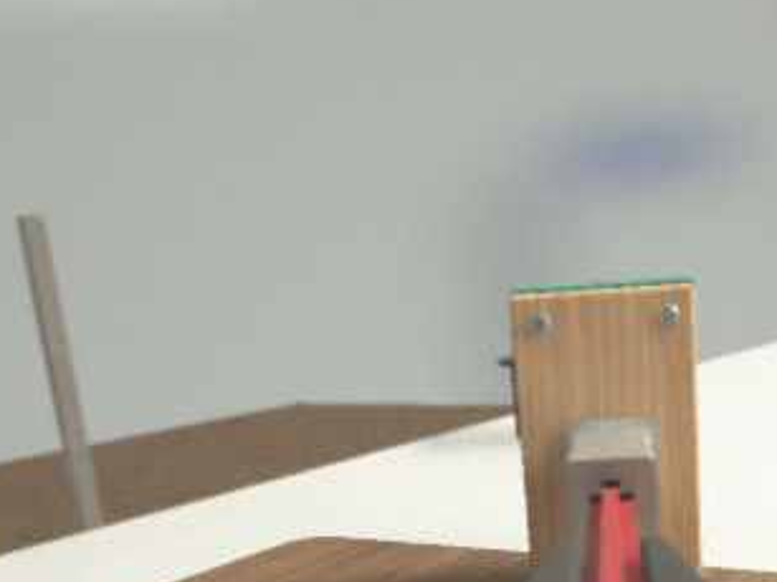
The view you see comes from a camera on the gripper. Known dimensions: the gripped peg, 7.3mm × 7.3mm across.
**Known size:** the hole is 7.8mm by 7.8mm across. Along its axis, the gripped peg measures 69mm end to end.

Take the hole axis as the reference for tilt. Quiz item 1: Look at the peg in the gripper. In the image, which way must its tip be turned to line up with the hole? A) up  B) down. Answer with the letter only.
A
